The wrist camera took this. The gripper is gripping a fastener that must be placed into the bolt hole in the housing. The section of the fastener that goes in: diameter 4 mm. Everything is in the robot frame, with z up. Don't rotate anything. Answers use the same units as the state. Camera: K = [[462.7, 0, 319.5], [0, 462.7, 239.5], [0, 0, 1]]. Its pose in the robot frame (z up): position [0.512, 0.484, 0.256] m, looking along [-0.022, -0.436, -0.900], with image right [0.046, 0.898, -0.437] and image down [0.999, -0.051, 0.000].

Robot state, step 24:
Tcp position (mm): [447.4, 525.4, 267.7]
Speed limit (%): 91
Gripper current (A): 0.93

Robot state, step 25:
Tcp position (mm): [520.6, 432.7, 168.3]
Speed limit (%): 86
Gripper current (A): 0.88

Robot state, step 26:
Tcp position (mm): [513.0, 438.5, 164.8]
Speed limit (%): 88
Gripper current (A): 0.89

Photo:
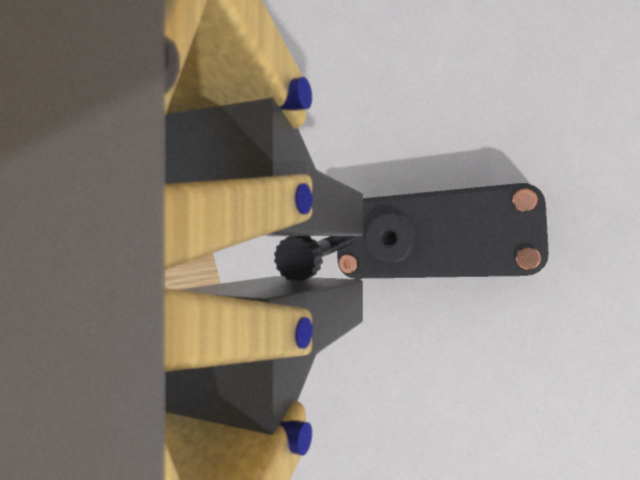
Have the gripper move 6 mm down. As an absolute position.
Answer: [513.0, 438.5, 158.8]

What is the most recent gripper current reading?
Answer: 0.89 A

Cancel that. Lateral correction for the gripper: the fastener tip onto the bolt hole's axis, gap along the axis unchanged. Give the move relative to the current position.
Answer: [-0.1, 0.1, 0.0]
